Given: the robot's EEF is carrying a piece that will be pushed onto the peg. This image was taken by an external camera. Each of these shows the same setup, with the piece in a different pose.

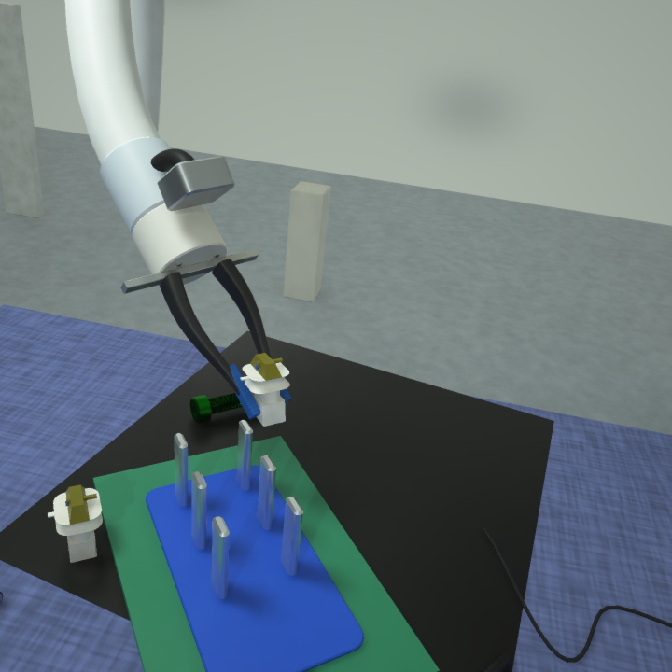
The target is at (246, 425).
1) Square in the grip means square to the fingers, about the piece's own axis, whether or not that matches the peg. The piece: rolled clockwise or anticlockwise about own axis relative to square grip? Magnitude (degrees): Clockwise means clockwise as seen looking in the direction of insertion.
clockwise, 19°
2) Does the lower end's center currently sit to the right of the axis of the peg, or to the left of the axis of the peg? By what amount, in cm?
right, 1.63 cm
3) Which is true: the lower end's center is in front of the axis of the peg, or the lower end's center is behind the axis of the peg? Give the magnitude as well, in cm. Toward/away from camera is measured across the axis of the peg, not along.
in front, 0.43 cm

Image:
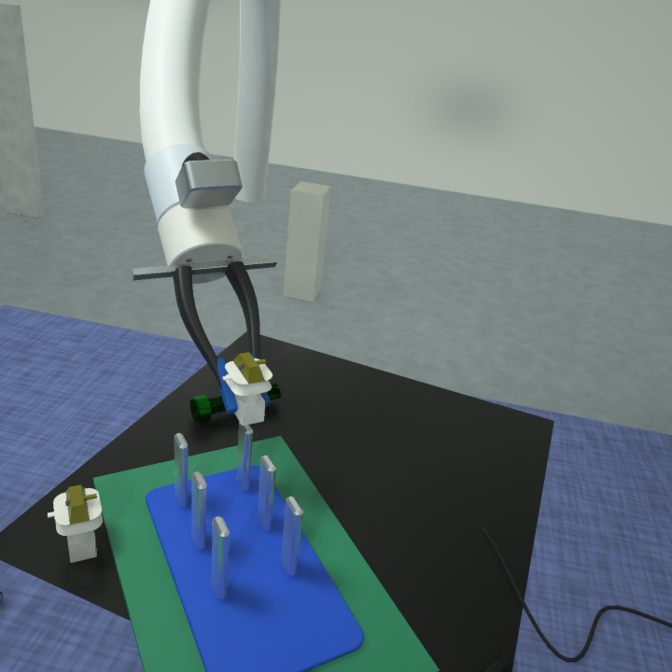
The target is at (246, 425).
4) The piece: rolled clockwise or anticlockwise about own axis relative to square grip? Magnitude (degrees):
0°
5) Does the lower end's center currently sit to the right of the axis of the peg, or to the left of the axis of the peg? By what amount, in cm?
0.00 cm
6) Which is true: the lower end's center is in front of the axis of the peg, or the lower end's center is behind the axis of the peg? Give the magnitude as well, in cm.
0.00 cm

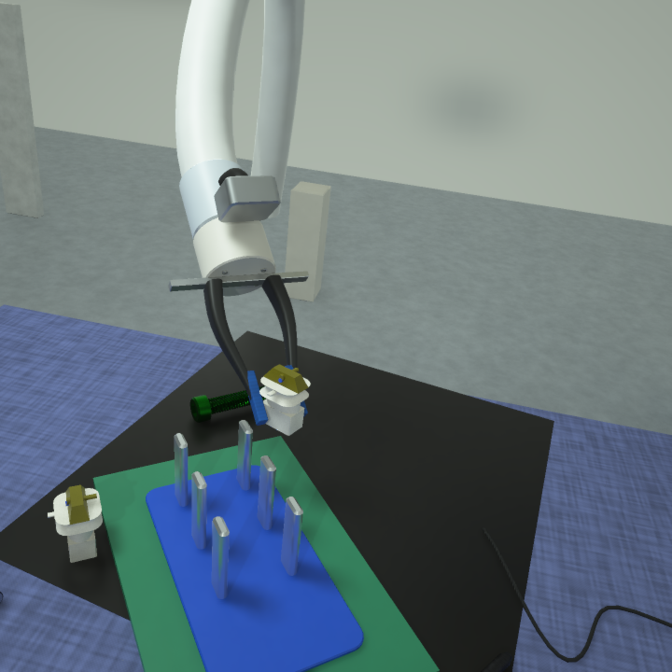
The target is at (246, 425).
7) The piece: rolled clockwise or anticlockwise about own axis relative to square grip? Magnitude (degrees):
anticlockwise, 28°
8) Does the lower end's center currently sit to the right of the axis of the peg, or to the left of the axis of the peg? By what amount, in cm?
right, 2.69 cm
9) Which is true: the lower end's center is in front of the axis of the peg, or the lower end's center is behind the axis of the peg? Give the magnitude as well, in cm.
behind, 0.11 cm

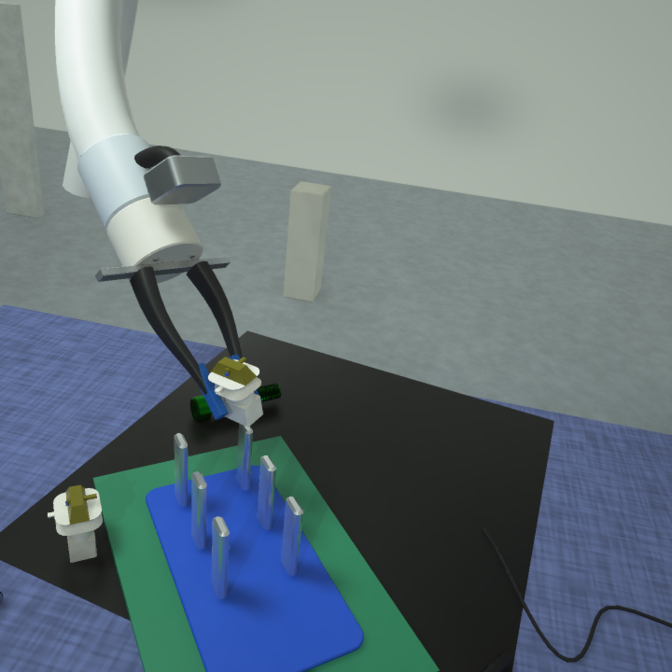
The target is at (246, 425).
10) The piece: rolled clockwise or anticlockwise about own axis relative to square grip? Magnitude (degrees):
anticlockwise, 4°
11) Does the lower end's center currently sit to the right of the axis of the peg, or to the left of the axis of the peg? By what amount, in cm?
left, 0.36 cm
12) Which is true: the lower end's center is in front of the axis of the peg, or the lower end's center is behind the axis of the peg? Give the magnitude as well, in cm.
in front, 0.35 cm

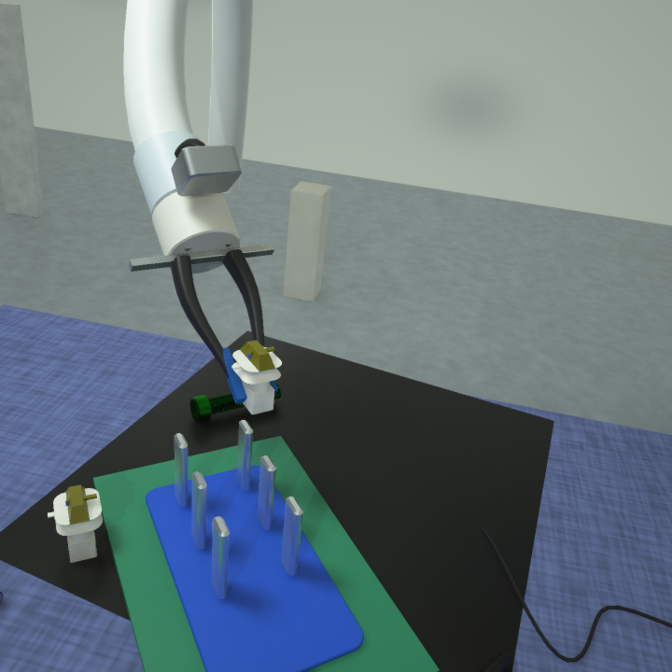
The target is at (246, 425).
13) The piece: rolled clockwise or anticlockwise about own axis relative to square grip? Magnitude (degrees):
0°
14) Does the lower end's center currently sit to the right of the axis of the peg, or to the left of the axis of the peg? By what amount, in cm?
right, 0.55 cm
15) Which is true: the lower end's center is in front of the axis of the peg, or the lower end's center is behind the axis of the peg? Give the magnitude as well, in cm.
in front, 0.21 cm

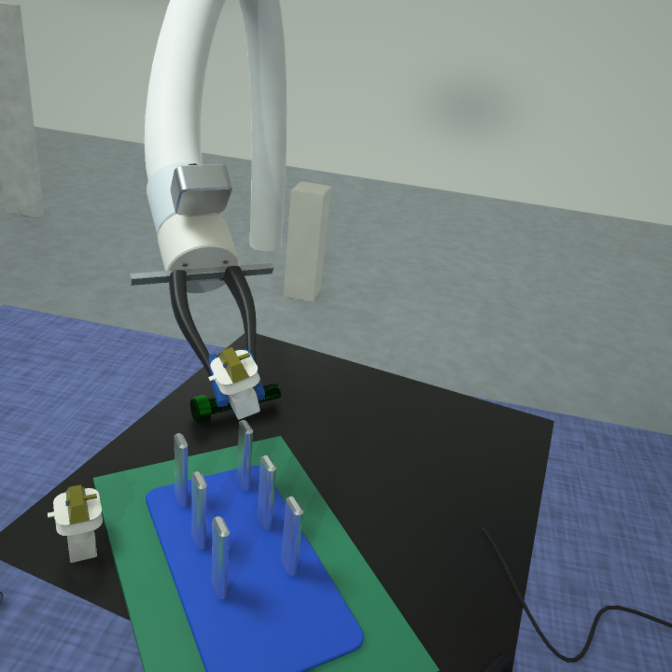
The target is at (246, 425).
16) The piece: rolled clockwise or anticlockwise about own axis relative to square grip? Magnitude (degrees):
anticlockwise, 2°
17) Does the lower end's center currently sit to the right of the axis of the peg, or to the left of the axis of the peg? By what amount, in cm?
left, 0.29 cm
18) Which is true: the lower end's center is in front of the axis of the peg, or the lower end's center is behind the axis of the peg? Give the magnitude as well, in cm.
behind, 0.19 cm
